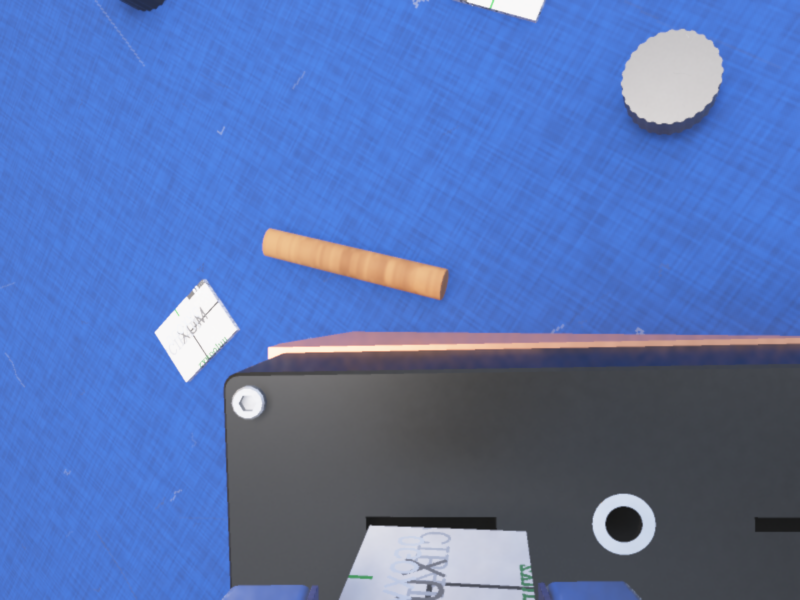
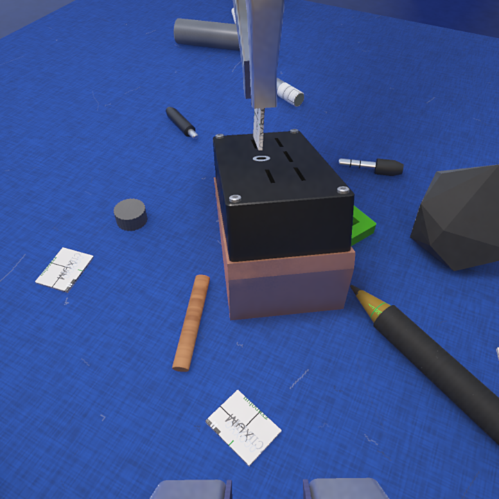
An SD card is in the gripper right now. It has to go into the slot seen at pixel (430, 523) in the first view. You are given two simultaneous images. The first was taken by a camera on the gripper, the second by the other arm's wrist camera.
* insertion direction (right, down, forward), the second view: [0.04, 0.88, 0.47]
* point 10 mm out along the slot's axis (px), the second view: (269,159)
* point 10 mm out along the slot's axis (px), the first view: (429,547)
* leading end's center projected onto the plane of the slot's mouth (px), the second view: (258,175)
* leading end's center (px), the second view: (257,143)

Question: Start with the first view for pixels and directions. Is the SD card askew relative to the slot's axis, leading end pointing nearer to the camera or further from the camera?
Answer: nearer
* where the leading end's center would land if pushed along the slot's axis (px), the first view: (446,490)

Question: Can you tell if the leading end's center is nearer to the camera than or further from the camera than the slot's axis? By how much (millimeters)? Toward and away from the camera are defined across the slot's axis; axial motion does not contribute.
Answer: 6.5 mm nearer
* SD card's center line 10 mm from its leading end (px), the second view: (258,126)

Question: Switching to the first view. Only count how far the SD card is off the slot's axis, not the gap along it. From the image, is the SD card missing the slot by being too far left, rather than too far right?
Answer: No
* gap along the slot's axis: 19.2 mm
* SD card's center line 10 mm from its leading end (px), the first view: (441,570)
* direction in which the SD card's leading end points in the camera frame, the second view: [-0.04, 0.85, 0.53]
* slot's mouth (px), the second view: (269,175)

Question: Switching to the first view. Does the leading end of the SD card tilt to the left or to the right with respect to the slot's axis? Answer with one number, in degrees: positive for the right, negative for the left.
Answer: 4
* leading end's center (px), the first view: (446,534)
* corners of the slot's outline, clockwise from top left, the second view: (264,169), (268,169), (275,182), (270,183)
